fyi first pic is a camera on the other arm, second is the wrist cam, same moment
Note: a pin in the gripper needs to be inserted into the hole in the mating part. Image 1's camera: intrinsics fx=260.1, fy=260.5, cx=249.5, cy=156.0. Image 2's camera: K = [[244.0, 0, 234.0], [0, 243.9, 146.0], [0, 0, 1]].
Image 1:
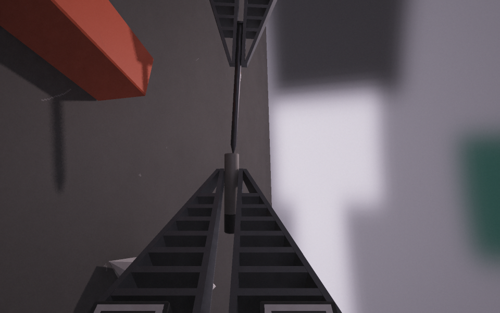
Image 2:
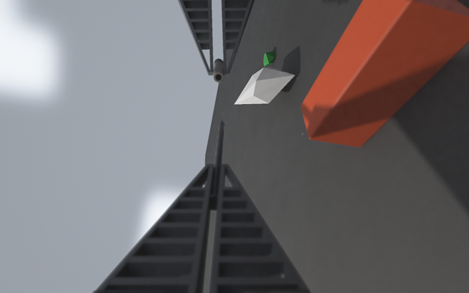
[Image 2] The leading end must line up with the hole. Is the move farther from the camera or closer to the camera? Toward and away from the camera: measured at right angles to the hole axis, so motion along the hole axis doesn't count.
Closer
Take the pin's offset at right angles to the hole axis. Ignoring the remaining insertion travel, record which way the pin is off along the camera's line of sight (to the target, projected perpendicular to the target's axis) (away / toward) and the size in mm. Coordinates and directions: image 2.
Away, 27.3 mm
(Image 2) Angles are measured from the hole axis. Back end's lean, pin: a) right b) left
b
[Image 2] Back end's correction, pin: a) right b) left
a
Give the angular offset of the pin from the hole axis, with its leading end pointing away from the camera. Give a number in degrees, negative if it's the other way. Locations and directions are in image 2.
0
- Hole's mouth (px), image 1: [231, 153]
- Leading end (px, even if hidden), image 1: [233, 154]
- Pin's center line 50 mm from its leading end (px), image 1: [238, 64]
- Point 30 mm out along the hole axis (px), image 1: [232, 86]
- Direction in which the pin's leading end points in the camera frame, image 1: [-0.05, 1.00, -0.05]
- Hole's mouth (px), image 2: [218, 77]
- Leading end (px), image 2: [222, 120]
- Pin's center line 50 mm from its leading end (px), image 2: [217, 167]
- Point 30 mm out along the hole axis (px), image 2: [218, 95]
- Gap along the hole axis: 1.3 mm
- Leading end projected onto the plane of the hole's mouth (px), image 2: [222, 119]
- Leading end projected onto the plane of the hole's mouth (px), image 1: [233, 156]
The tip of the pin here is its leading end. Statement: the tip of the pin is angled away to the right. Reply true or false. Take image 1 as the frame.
false
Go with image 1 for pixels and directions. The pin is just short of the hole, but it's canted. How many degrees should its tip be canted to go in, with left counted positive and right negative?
-3°
